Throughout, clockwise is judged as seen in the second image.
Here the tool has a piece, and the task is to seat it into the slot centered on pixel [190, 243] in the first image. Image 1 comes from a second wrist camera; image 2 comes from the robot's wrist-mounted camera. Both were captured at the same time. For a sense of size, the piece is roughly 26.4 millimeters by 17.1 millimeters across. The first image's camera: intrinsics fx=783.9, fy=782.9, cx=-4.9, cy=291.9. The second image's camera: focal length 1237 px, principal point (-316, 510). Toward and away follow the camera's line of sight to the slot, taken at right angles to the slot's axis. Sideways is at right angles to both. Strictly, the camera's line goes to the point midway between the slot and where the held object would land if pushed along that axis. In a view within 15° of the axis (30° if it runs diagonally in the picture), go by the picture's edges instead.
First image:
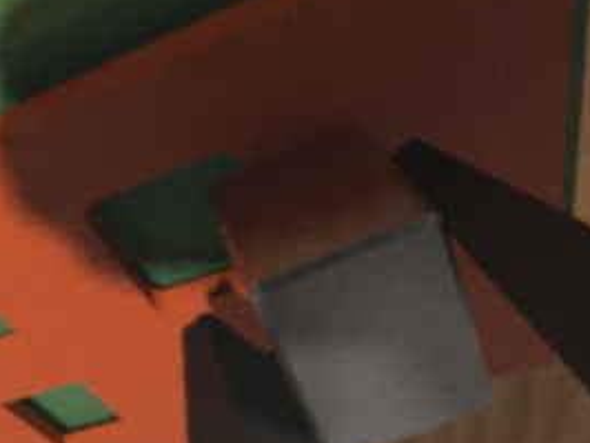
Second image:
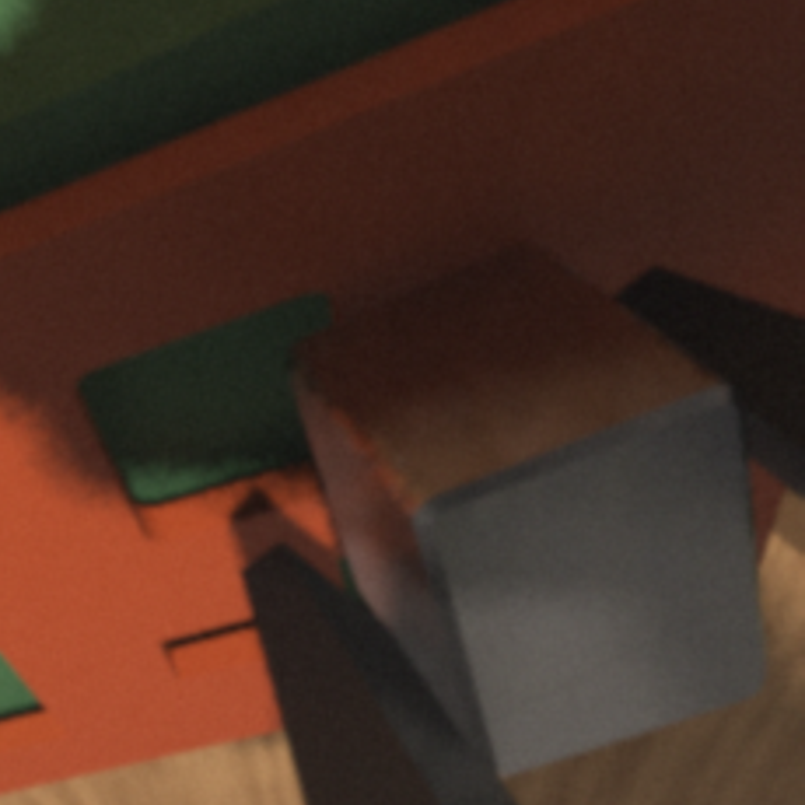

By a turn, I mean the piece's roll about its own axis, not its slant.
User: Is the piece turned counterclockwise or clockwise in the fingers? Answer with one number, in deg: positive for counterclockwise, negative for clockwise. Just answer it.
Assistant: -22
